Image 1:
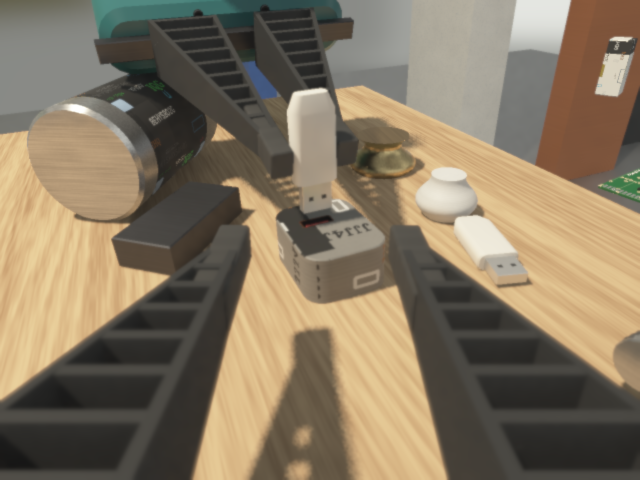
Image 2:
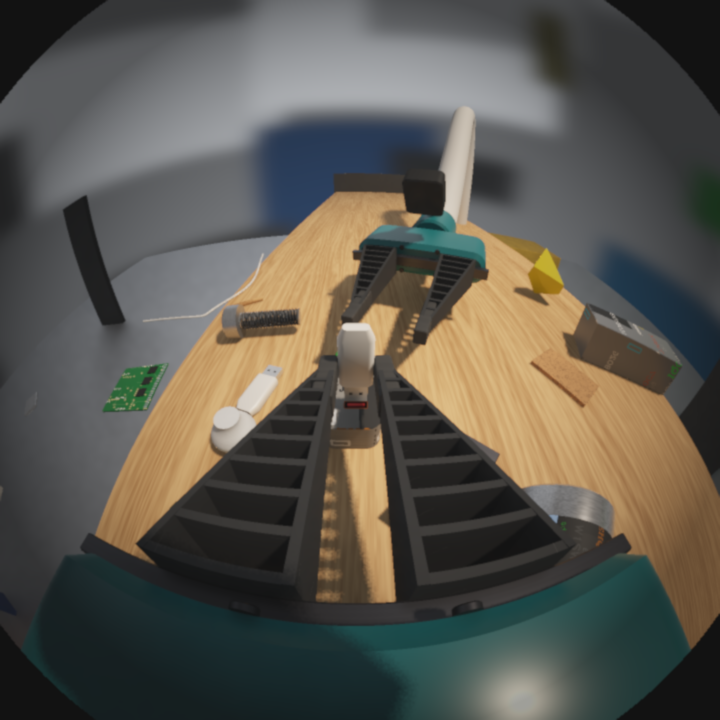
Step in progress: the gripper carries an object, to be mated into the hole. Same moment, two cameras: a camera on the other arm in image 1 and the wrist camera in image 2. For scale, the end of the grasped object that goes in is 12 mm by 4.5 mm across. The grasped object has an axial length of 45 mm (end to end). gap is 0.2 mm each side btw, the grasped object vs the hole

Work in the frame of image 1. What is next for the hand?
It's lined up and straight, so slide it straight in.
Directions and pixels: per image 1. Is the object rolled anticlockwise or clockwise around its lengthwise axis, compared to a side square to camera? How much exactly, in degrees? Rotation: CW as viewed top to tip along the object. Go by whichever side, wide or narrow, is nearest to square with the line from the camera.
Anticlockwise, 21 degrees
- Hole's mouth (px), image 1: x=316, y=221
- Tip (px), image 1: x=316, y=208
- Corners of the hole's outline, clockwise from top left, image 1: x=299, y=221, x=328, y=215, x=333, y=220, x=304, y=227
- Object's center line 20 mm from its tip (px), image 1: x=313, y=160
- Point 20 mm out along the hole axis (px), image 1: x=314, y=175
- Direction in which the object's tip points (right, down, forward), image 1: [0.04, 0.85, 0.52]
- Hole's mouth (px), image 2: x=355, y=404
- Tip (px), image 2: x=355, y=398
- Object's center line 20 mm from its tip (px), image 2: x=355, y=370
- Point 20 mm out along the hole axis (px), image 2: x=355, y=378
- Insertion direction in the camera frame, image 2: [0.00, 0.76, 0.65]
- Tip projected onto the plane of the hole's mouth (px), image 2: x=355, y=405
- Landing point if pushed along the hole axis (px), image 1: x=316, y=221
